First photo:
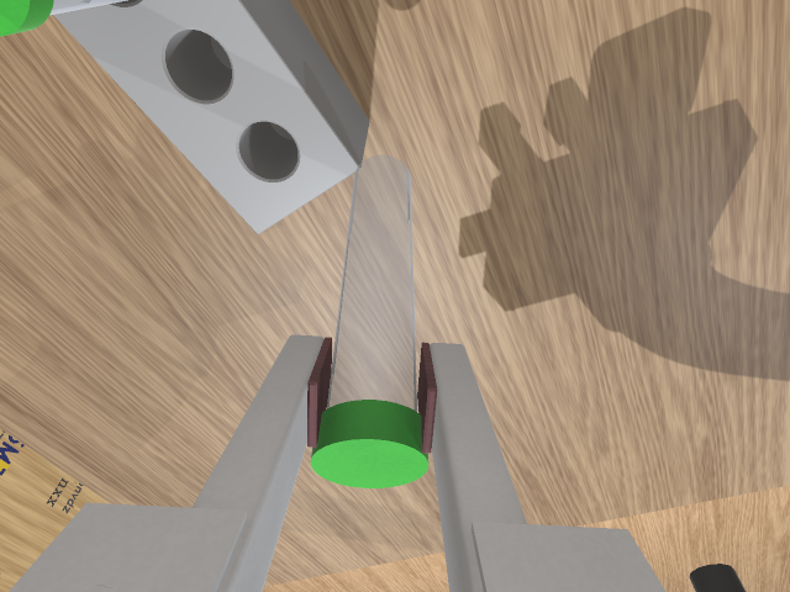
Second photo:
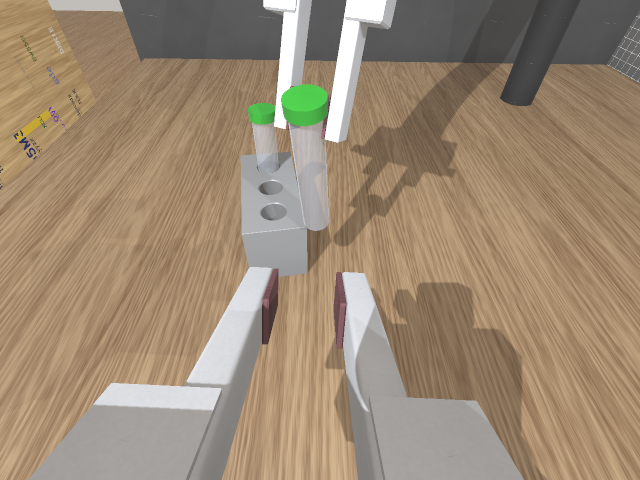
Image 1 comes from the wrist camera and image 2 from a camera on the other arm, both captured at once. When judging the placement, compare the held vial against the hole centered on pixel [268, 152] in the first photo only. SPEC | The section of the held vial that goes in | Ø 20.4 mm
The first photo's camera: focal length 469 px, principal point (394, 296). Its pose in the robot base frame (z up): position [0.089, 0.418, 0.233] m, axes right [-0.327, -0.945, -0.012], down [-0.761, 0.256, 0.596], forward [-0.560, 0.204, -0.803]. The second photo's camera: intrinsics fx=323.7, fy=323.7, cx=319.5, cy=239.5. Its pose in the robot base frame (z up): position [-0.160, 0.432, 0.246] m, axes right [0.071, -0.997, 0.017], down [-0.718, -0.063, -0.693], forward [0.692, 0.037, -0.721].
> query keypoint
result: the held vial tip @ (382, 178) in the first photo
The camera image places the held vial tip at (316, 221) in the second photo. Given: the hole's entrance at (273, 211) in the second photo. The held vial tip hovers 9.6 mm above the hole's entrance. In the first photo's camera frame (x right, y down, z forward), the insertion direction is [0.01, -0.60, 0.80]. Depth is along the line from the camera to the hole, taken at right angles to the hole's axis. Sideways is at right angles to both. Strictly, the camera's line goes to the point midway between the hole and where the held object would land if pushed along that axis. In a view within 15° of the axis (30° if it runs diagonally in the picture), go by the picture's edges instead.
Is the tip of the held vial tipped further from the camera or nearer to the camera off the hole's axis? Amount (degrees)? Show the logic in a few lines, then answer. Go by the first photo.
Tip at (382, 178)
50 mm back along its center line: (378, 275)
If it were straight, that would be at (376, 250)
The difference has a component of 25.1 px further from the camera
At about 3.04 px/mm, that's 25.1 / 3.04 = 8.3 mm
Its back end leans asin(8.3 / 50) = 10° that way, so its tip points nearer to the camera
Final answer: 10 deg nearer
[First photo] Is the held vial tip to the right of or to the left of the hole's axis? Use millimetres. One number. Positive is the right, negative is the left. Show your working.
Tip at (382, 178), hole at (268, 152)
Gap along the axis ≈ 9.6 mm
Pushed straight in, it lands at (383, 168)
Its miss has a component of 114.1 px to the right
Scale that way ≈ 2.74 px/mm
Offset = 114.1 / 2.74 = 41.6 mm
Final answer: 41.6
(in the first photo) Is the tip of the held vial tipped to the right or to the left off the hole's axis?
left
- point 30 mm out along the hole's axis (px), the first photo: (246, 185)
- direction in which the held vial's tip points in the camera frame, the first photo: [0.01, -0.73, 0.68]
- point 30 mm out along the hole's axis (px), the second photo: (270, 182)
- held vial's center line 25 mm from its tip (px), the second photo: (314, 200)
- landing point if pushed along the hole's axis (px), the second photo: (316, 229)
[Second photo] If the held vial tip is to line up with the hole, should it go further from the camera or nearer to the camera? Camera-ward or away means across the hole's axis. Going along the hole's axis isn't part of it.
further
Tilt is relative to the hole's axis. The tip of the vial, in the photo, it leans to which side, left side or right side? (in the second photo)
right
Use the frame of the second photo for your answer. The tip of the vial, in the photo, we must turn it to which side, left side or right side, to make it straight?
left
